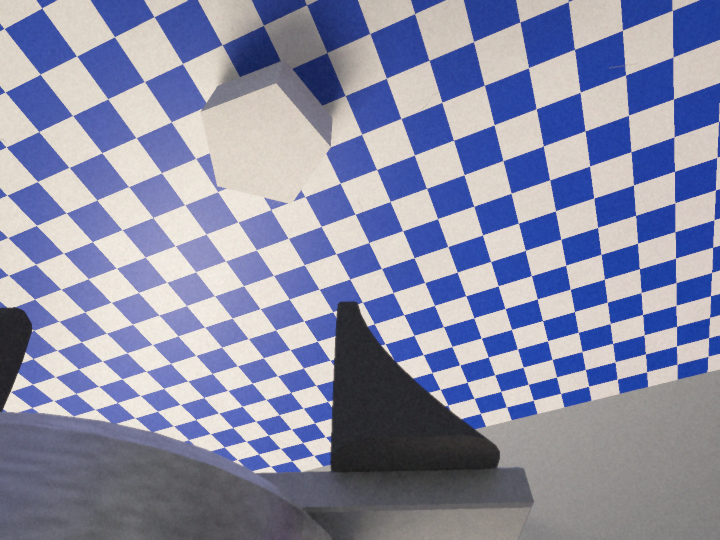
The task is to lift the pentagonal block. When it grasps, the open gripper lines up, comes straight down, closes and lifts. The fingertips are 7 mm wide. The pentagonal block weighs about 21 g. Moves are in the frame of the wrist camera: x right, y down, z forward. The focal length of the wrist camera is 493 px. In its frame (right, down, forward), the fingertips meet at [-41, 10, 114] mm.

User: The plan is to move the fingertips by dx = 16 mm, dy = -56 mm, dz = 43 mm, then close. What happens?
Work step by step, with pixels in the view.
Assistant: Open fingertips: [170, 129] and [394, 126]
Their height above the table: 14 mm
Way in: clear.
The fingers overlap it by 10 mm from their tips.
Width at the pads: 36 mm
Once gripped, the pads press on it head-on.
Weight: about 21 g
Center of mass: [268, 133], 3 mm horizontally from the middle of where it's gripped
The pads can hold that.
Answer: It's held firmly, and lifts cleanly.
